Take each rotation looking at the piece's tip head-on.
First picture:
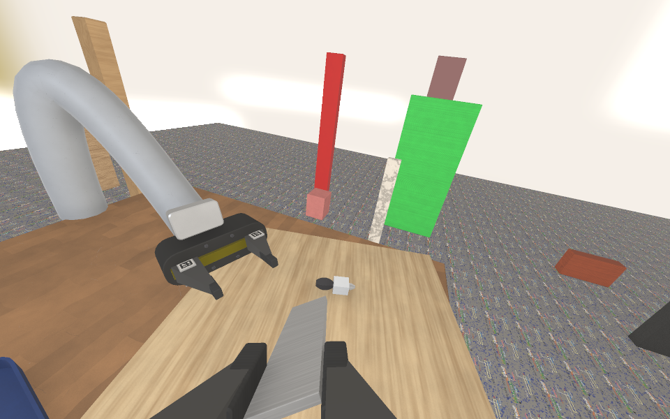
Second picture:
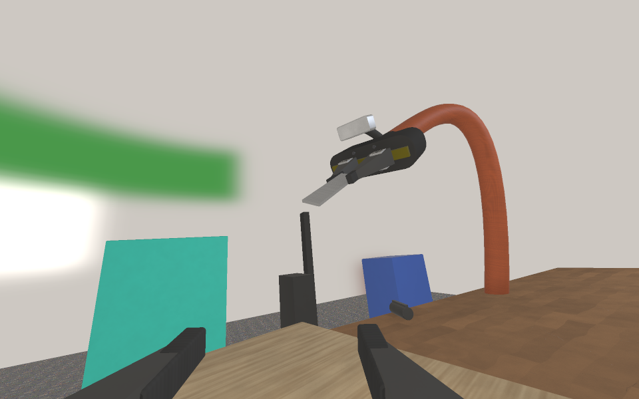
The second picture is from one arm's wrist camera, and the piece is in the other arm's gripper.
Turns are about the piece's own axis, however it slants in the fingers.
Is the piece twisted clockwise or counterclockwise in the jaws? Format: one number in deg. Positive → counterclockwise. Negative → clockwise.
-18
